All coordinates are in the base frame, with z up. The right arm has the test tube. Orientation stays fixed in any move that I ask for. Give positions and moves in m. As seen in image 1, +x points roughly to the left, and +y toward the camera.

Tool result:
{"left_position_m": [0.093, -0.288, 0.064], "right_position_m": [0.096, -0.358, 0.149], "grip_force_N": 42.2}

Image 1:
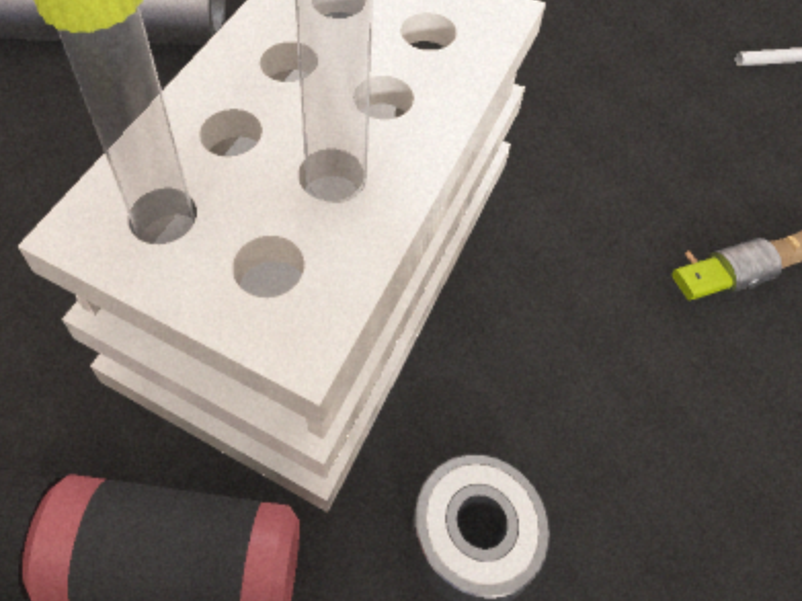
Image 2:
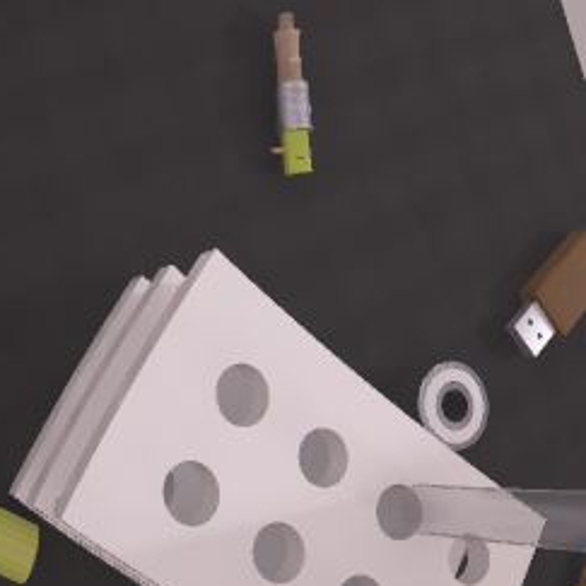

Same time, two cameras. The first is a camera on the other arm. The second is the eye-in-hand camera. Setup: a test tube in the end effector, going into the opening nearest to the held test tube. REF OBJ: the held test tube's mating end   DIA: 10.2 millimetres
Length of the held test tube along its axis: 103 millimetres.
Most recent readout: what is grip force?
42.2 N
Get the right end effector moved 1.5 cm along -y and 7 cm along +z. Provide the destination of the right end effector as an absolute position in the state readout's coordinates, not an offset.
[0.096, -0.373, 0.219]
